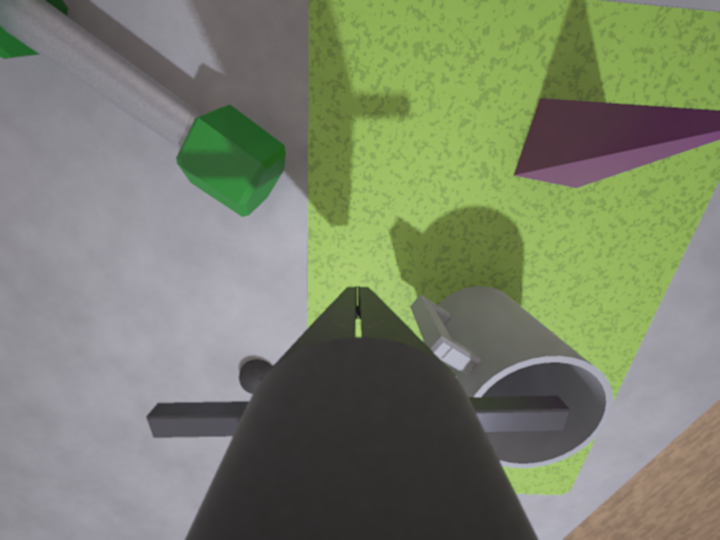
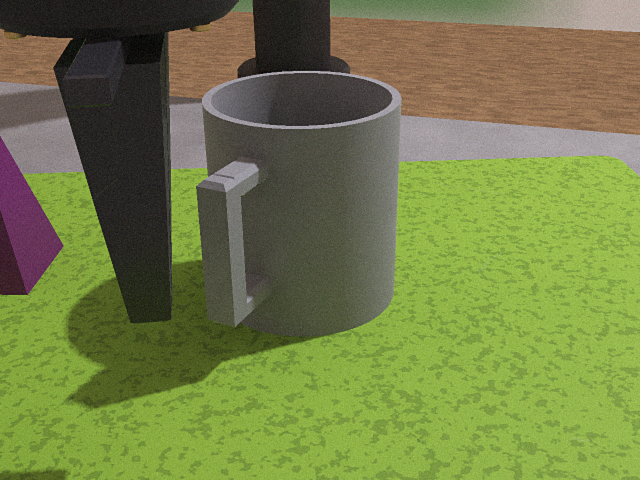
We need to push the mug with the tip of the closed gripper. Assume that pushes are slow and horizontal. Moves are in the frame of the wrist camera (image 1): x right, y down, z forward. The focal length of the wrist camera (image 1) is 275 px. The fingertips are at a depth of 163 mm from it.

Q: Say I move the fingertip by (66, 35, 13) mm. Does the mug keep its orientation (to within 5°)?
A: Yes.

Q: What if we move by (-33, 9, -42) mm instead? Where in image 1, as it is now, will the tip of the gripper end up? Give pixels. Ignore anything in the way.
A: (281, 324)

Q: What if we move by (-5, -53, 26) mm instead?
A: (350, 214)

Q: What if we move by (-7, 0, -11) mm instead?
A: (345, 296)
